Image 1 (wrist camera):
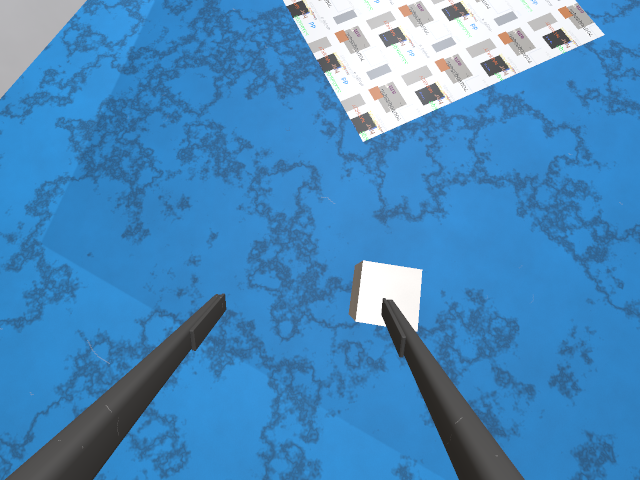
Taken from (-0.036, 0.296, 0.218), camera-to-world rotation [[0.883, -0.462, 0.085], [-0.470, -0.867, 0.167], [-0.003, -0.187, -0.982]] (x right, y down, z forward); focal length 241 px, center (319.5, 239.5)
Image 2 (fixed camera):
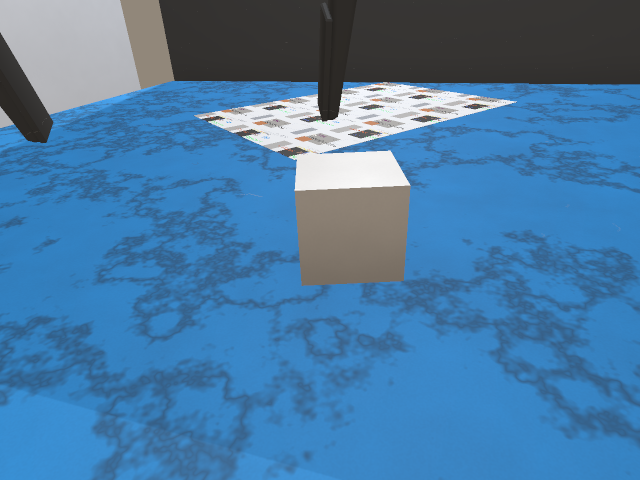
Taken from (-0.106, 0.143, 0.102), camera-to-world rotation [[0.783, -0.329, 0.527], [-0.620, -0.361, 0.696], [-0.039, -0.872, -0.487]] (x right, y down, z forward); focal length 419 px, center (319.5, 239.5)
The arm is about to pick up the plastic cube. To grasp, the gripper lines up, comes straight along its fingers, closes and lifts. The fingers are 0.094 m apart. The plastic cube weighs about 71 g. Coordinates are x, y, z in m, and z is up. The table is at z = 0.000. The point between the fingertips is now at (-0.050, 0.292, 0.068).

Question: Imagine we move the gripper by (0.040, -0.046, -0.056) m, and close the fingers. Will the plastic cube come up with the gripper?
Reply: No
